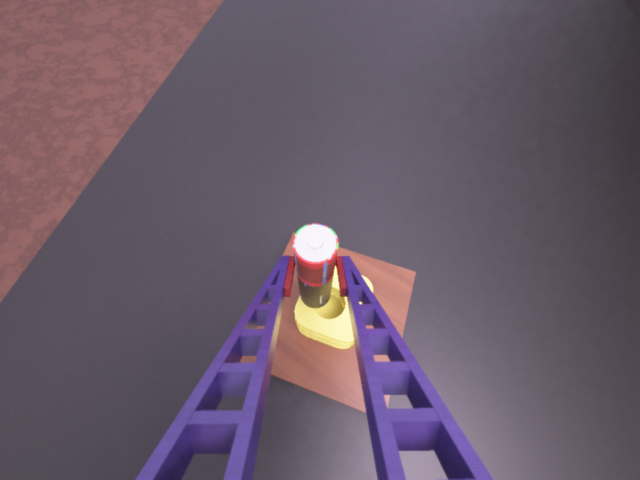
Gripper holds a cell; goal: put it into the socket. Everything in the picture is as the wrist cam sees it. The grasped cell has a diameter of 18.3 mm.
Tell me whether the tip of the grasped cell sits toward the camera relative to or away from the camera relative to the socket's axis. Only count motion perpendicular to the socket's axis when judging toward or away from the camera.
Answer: away
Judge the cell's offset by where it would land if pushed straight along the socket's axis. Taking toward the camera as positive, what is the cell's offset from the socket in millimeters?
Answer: -3.0 mm
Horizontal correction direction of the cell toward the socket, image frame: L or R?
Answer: R
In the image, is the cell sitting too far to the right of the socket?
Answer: No
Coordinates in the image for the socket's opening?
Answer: (329, 302)
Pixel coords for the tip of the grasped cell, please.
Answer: (315, 293)
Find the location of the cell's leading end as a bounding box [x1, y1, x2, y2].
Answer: [300, 278, 330, 308]
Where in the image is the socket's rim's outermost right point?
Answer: (345, 303)
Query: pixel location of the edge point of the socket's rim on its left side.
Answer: (312, 301)
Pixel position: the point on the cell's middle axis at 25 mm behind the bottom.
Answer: (315, 278)
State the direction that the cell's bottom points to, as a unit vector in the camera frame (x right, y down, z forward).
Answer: [-0.02, 0.49, 0.87]
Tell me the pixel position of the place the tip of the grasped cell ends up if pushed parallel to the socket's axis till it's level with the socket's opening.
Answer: (315, 296)
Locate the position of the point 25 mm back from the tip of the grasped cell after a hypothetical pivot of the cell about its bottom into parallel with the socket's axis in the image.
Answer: (315, 278)
